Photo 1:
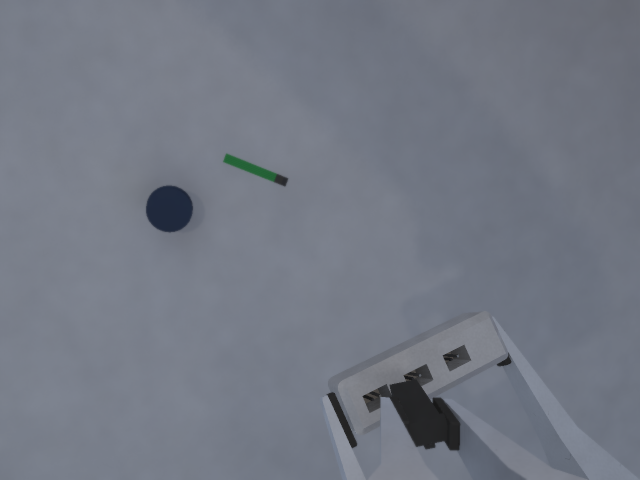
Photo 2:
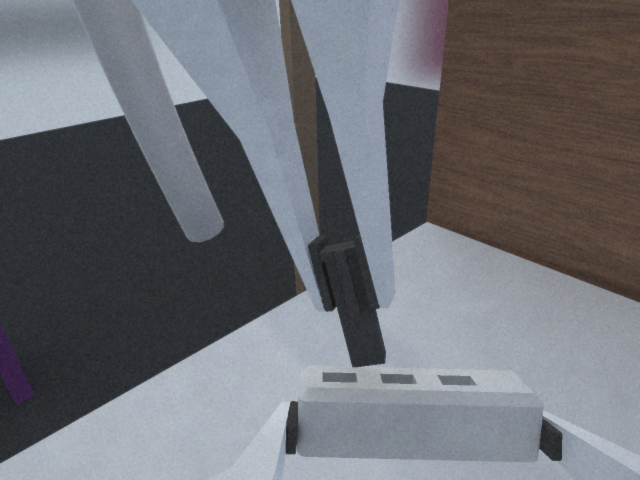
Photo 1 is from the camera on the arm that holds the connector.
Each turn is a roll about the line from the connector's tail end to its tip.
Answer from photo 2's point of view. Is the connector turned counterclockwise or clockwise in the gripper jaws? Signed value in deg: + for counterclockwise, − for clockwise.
13
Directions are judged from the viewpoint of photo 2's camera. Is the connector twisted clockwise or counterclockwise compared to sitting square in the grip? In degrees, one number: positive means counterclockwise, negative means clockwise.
13
